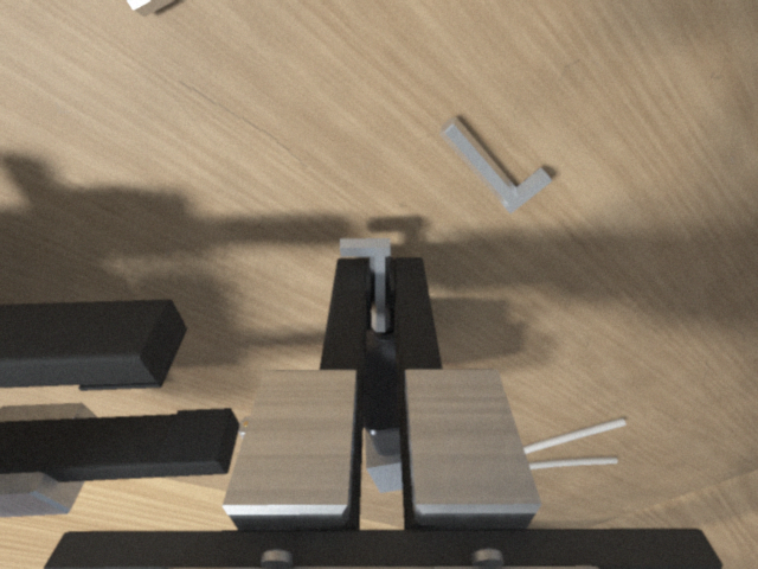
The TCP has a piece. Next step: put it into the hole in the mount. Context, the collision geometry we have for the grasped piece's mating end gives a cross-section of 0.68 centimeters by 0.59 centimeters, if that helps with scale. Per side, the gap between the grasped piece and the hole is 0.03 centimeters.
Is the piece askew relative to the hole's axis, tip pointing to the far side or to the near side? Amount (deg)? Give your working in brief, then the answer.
Tip at [380, 327]
30 mm back along its center line: [380, 265]
If it were straight, that would be at [361, 269]
The difference has a component of 0.5 px to the far side
At about 1.73 px/mm, that's 0.5 / 1.73 = 0.3 mm
Its rear end leans asin(0.3 / 30) = 1° that way, so its tip points to the near side
=> near side, 1°
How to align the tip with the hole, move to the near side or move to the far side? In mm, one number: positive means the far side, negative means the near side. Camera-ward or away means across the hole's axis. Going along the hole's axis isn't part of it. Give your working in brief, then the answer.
Tip at [380, 327], hole at [387, 328]
Gap along the axis ≈ 2.9 mm
Pushed straight in, it lands at [382, 332]
Its miss has a component of 2.4 px to the near side
Scale that way ≈ 1.82 px/mm
Offset = 2.4 / 1.82 = 1.3 mm
=> 1.3
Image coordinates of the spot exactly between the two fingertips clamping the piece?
[380, 277]
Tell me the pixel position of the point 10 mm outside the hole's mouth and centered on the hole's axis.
[382, 310]
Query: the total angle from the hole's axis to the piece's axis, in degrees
12°
